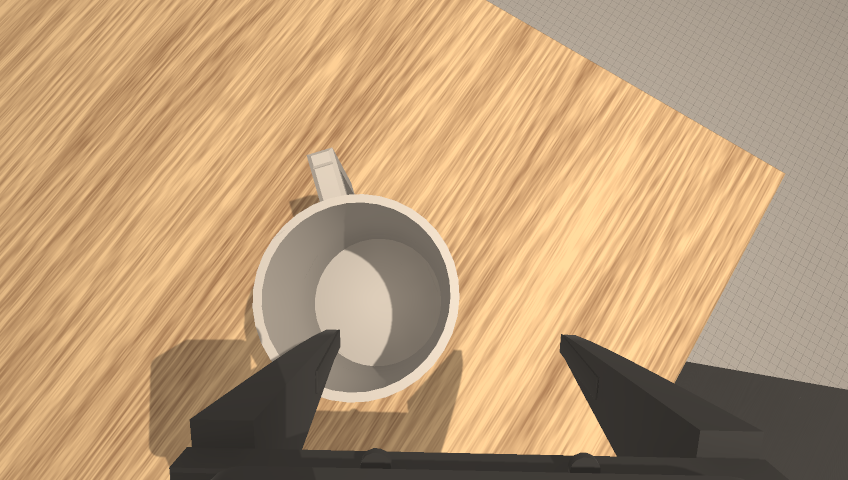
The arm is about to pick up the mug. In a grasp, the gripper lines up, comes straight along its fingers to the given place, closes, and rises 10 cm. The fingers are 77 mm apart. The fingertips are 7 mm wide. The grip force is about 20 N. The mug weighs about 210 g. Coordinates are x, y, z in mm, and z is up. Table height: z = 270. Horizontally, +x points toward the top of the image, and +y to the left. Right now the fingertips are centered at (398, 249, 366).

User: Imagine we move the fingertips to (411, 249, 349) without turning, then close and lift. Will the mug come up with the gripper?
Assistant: Yes.

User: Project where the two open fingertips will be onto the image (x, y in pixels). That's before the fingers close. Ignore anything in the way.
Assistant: (351, 303) and (544, 307)

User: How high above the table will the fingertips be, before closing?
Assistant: 79 mm

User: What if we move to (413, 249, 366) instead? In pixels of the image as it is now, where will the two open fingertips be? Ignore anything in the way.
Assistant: (341, 295) and (557, 300)

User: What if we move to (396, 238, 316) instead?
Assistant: (384, 337) and (548, 340)

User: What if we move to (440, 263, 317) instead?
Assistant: (334, 245) and (491, 248)

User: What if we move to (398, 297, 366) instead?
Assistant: (203, 338) and (423, 343)

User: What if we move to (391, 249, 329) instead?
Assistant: (356, 349) and (532, 353)

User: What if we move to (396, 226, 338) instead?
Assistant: (407, 339) and (592, 343)

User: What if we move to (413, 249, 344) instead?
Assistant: (353, 299) and (540, 303)
